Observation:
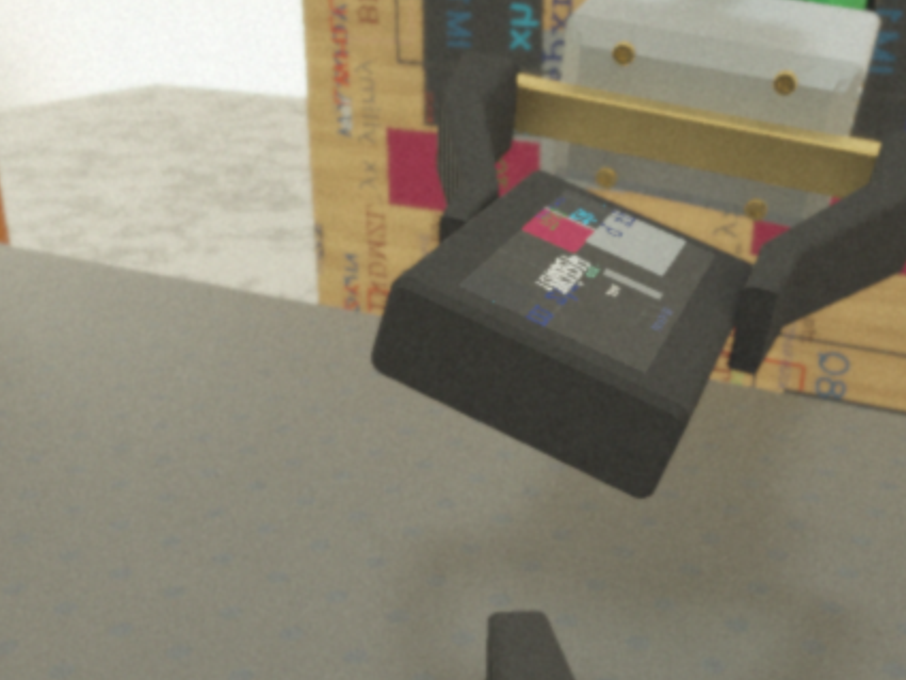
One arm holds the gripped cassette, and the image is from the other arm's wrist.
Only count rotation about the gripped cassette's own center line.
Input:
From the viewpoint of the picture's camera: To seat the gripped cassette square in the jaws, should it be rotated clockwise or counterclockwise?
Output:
counterclockwise
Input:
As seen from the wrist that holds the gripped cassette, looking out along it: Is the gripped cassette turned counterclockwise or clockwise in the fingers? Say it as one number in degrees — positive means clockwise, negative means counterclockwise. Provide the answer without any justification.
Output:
-11
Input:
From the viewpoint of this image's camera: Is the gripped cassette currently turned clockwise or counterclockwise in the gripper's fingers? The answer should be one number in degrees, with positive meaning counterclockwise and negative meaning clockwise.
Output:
-11
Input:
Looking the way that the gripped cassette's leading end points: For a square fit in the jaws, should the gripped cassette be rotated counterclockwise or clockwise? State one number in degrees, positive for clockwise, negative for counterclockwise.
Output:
+11
